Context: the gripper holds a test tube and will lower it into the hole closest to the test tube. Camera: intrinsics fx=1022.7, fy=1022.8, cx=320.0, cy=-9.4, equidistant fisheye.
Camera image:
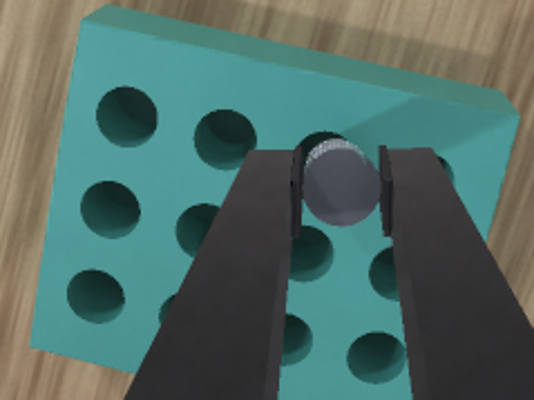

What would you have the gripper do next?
Swing the test tube's back end 13° away from the camera, pivoting on its tip. Move the test tube 2.1 mm left and 0.6 mm towards the camera. Then guide it straight in.
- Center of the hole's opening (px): (324, 161)
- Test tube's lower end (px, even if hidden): (336, 168)
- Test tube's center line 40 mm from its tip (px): (341, 185)
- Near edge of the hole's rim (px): (324, 131)
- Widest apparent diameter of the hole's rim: 64 px
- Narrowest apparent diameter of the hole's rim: 60 px
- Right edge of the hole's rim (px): (356, 162)
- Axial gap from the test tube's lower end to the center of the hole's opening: 2.3 mm
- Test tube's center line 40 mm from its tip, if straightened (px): (337, 245)
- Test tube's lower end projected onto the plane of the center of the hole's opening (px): (336, 165)
